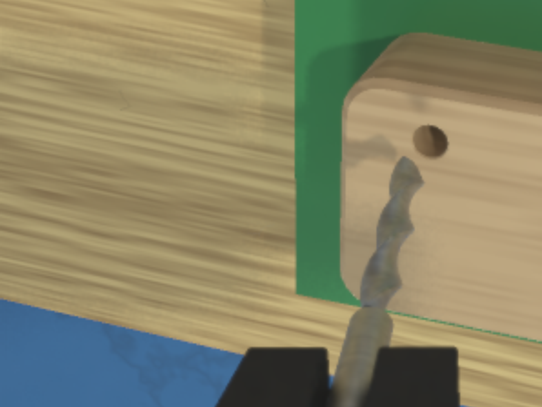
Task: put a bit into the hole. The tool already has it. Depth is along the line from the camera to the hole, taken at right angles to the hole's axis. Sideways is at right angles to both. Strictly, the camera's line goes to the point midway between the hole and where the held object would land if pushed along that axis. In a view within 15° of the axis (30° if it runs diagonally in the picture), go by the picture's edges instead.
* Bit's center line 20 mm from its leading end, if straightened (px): [360, 247]
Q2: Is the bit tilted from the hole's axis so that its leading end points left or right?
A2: Left
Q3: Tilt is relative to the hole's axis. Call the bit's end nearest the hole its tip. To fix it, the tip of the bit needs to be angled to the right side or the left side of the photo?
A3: It needs to be angled to the right side.
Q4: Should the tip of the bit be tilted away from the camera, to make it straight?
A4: No
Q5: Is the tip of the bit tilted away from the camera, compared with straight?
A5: Yes
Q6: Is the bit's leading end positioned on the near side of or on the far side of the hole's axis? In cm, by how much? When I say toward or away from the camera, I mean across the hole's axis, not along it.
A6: 0.0 cm
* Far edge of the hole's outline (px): [421, 154]
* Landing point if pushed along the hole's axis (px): [429, 140]
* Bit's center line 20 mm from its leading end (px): [391, 243]
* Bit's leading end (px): [410, 169]
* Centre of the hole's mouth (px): [429, 142]
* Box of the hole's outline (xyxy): [412, 125, 447, 158]
